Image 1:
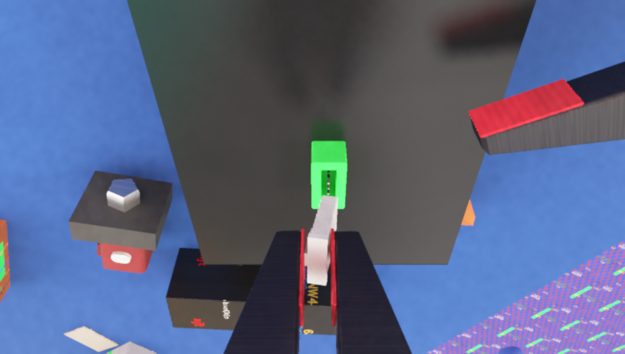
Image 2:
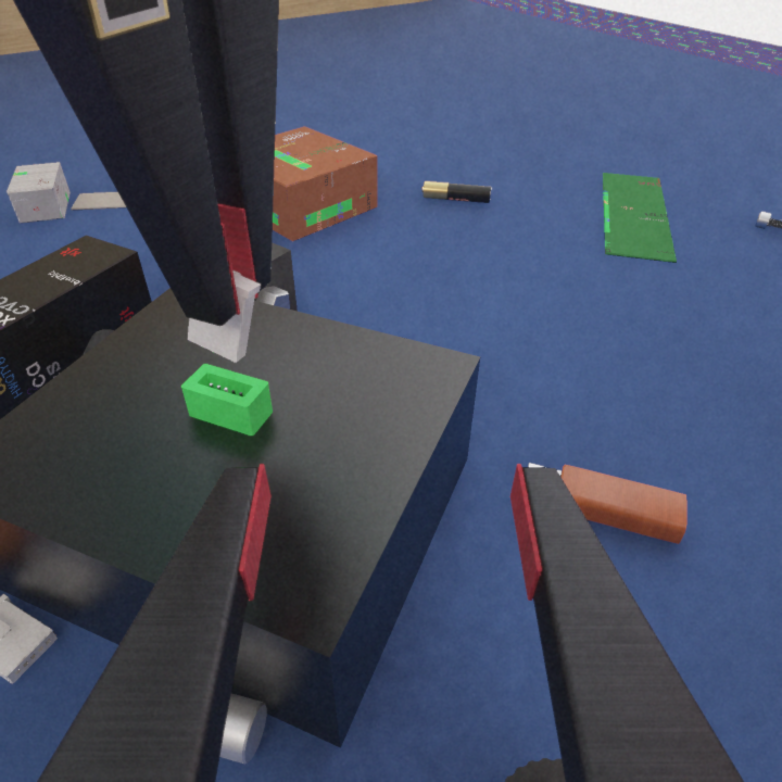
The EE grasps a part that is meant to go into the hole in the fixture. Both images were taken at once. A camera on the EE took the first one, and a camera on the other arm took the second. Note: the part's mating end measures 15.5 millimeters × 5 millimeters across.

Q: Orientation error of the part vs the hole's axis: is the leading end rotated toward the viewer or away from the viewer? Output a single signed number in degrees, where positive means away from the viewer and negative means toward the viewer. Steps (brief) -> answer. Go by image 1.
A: Leading end at (329, 215)
20 mm back along its center line: (318, 256)
If it were straight, that would be at (330, 267)
The difference has a component of 8.7 px toward the viewer
At about 2.08 px/mm, that's 8.7 / 2.08 = 4.2 mm
Its rear end leans asin(4.2 / 20) = 12° that way, so its leading end points away from the viewer
Answer: 12
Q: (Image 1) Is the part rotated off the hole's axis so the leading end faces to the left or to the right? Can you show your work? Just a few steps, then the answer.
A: Leading end at (329, 215)
20 mm back along its center line: (318, 256)
If it were straight, that would be at (330, 267)
The difference has a component of 11.7 px to the left
At about 3.47 px/mm, that's 11.7 / 3.47 = 3.4 mm
Its rear end leans asin(3.4 / 20) = 10° that way, so its leading end points to the right
Answer: right
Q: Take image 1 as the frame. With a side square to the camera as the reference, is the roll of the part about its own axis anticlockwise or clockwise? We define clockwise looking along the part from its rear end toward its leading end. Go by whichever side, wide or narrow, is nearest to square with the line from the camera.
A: anticlockwise
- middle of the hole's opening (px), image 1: (328, 186)
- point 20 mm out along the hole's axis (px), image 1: (329, 231)
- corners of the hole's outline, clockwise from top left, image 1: (321, 169), (336, 169), (335, 202), (320, 202)
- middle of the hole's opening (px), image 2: (224, 384)
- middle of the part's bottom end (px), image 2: (216, 347)
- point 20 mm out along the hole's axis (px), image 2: (212, 327)
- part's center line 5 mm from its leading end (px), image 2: (218, 332)
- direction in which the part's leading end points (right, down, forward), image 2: [-0.26, 0.78, 0.57]
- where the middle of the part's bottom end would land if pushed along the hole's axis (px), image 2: (224, 384)
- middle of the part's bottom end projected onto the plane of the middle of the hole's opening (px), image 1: (328, 187)
